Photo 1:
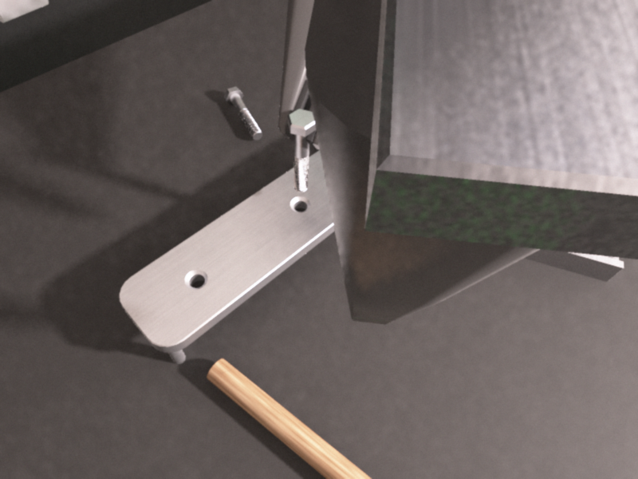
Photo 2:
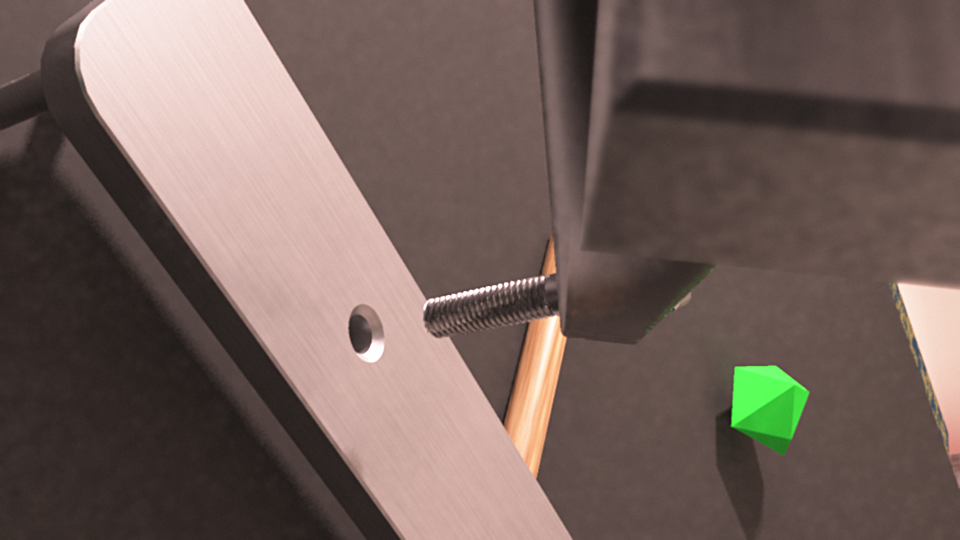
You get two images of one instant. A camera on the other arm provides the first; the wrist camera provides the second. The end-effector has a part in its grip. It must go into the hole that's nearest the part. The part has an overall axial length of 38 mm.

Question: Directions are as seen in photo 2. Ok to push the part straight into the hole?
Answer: Yes. It's lined up and straight, so push it straight in.
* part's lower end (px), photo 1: (300, 186)
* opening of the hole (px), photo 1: (300, 204)
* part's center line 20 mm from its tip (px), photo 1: (301, 153)
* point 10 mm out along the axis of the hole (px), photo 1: (300, 190)
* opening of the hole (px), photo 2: (366, 332)
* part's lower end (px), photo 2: (433, 319)
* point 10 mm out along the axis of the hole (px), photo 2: (421, 321)
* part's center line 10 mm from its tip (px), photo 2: (491, 307)
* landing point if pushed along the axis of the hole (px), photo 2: (366, 332)
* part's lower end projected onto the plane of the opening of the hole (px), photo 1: (300, 204)
